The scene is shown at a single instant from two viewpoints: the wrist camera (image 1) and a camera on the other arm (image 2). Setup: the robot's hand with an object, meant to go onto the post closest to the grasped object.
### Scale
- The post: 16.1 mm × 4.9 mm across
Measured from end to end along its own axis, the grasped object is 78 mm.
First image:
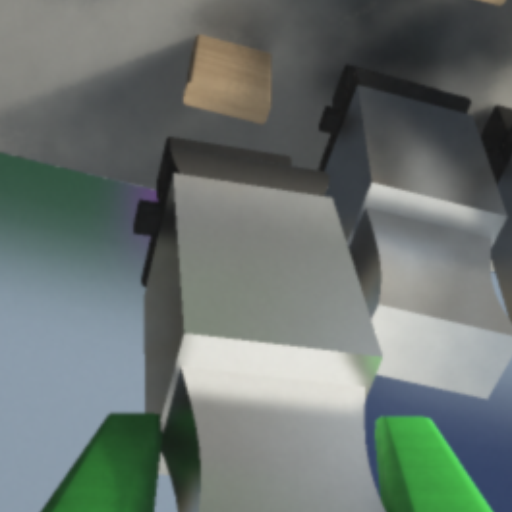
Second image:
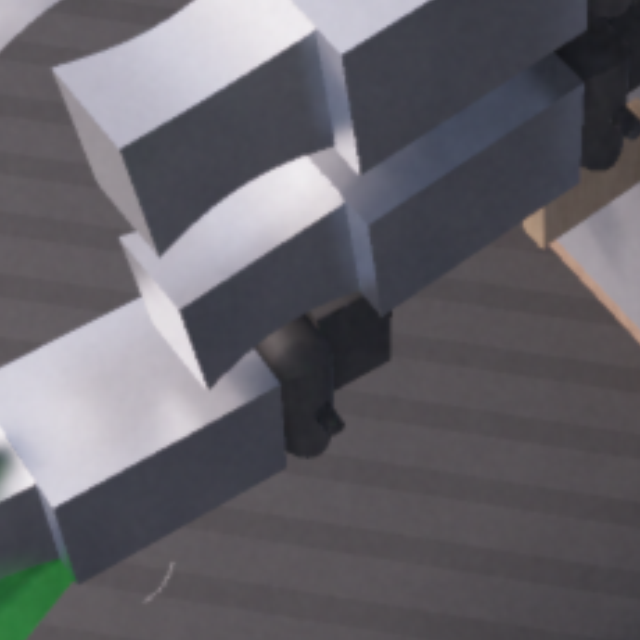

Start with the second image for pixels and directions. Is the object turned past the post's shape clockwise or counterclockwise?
counterclockwise
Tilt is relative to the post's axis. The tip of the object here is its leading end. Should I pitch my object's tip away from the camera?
No.
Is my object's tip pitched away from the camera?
Yes.
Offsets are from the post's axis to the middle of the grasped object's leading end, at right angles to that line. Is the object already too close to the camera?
No
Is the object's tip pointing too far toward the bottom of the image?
Yes
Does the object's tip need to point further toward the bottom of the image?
No
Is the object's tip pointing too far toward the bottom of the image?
Yes
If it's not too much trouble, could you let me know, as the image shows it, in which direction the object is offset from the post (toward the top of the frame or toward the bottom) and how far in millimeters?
Toward the top of the frame, 2 mm
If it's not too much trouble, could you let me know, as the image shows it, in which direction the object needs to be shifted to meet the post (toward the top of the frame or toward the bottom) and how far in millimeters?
Toward the bottom of the frame, 2 mm
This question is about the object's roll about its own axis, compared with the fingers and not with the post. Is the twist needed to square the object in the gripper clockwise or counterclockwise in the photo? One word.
counterclockwise
